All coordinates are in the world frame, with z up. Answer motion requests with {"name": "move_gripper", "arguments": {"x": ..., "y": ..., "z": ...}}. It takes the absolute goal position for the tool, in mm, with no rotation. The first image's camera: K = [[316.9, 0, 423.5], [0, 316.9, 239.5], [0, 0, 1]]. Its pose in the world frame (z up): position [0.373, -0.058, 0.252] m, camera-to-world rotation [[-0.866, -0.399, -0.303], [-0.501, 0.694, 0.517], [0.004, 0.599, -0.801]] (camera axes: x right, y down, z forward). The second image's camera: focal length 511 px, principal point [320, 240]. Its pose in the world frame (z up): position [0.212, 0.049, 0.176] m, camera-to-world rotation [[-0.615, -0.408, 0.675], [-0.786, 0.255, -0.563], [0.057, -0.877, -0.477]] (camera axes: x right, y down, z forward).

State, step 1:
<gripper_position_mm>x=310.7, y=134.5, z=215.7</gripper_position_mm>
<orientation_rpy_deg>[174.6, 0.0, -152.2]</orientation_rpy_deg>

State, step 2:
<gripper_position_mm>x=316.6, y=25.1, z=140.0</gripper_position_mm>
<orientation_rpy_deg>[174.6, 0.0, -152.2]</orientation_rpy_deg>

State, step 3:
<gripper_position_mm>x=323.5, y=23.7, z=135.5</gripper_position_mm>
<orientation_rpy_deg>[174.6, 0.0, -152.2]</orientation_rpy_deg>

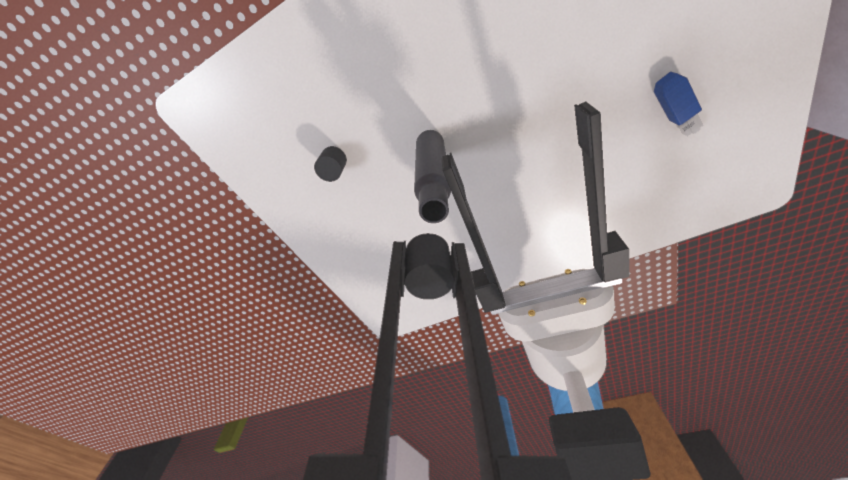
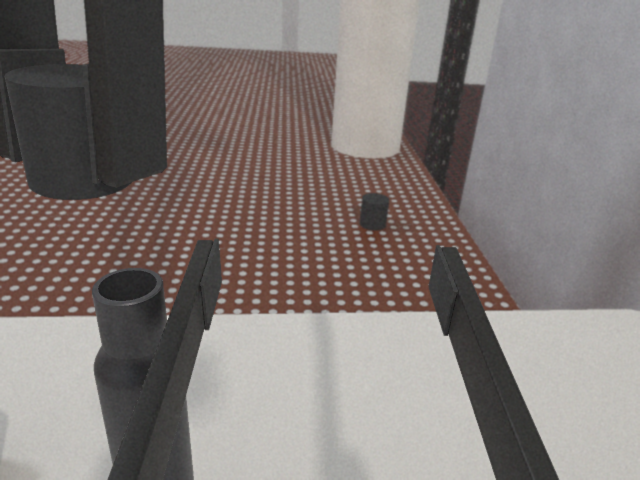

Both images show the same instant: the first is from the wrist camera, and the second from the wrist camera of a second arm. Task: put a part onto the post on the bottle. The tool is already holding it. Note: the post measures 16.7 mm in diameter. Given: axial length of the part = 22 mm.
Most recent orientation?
[174.6, 0.0, -152.2]
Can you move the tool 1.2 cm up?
{"name": "move_gripper", "arguments": {"x": 323.5, "y": 23.7, "z": 147.5}}
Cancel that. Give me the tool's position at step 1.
x=310.7, y=134.5, z=215.7
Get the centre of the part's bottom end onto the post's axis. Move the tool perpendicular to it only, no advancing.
{"name": "move_gripper", "arguments": {"x": 322.5, "y": 17.9, "z": 135.5}}
